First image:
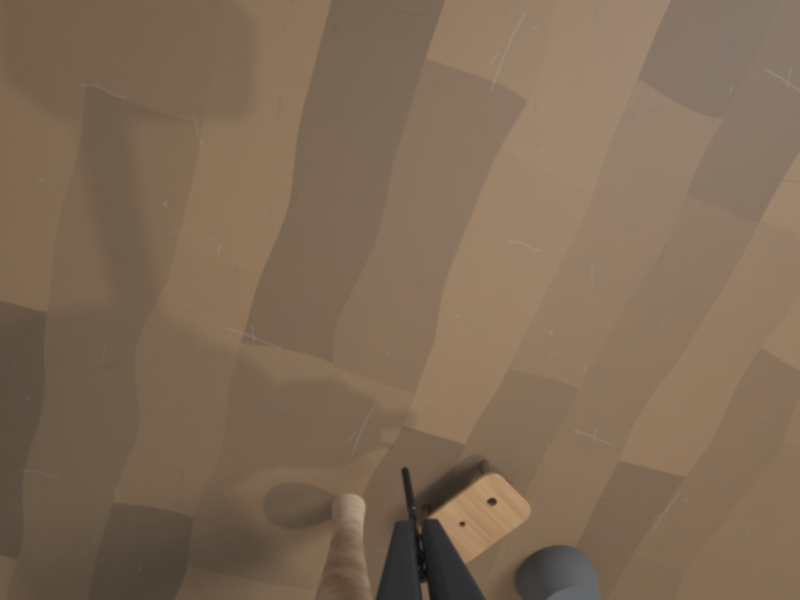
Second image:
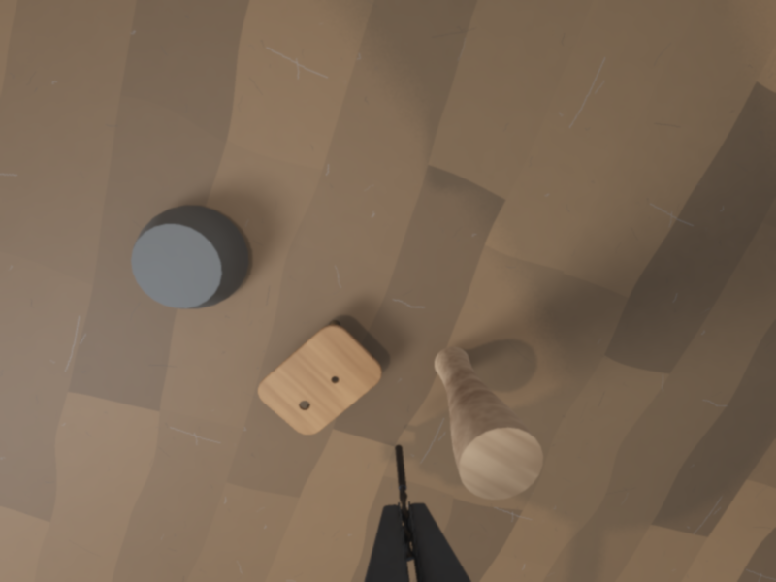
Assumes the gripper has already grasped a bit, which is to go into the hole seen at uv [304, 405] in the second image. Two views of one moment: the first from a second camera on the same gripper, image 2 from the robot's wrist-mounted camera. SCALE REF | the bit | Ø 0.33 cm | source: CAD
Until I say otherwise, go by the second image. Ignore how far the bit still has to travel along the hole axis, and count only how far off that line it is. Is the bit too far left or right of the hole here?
right

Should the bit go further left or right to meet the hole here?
left

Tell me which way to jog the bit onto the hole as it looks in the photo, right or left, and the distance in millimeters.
Left, 40 millimeters

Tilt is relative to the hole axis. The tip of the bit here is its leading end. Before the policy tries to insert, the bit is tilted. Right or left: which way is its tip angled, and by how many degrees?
Right, 2 degrees

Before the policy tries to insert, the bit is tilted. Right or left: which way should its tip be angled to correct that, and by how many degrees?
Left, 2 degrees

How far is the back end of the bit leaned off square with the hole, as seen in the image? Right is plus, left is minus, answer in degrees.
-2°

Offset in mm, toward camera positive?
-20 mm
